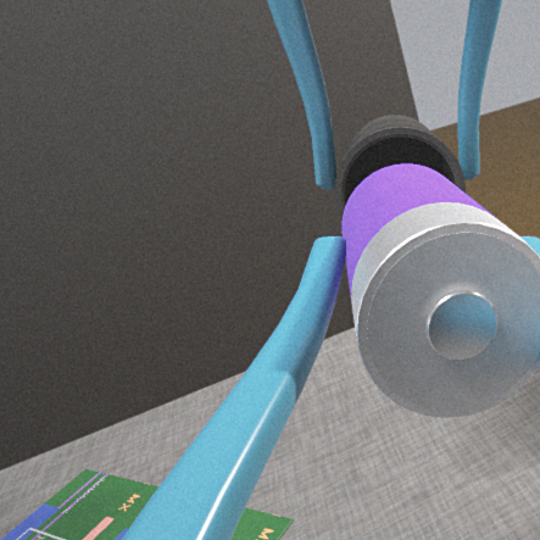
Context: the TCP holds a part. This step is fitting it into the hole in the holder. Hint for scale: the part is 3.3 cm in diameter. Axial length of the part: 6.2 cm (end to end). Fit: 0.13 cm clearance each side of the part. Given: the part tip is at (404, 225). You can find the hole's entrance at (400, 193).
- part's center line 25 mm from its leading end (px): (421, 254)
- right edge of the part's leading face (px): (465, 221)
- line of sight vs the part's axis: 17°
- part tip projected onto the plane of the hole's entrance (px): (400, 201)
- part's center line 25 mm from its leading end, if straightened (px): (409, 253)

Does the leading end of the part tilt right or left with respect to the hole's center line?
left

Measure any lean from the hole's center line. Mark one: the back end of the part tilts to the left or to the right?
right

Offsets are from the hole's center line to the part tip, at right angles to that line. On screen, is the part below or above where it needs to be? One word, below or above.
below

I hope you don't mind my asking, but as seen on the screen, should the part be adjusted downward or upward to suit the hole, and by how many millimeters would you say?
Upward, 2.6 mm
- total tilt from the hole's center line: 6°
